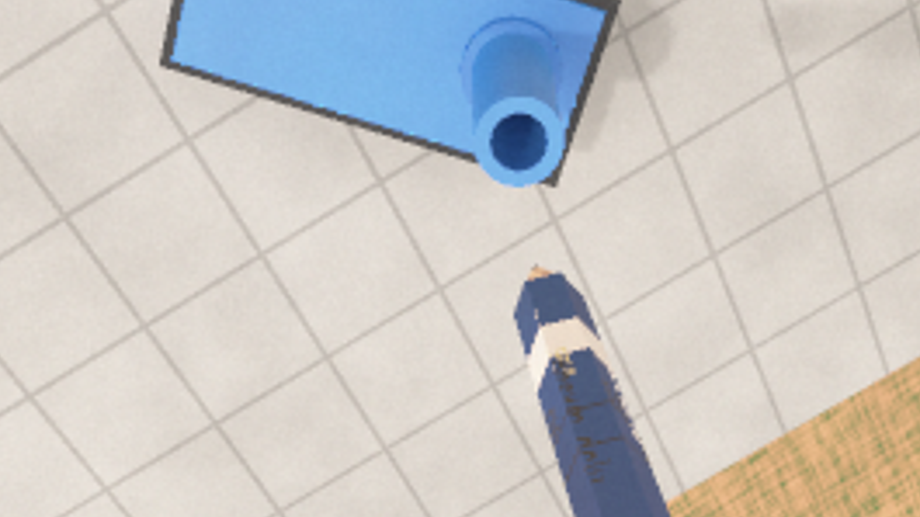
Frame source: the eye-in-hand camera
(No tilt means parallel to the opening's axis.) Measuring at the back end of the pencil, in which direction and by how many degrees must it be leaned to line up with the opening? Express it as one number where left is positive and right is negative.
+5°
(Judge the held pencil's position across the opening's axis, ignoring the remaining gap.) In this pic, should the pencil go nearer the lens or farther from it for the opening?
Farther
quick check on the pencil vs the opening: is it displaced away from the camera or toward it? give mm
toward the camera, 3.0 mm
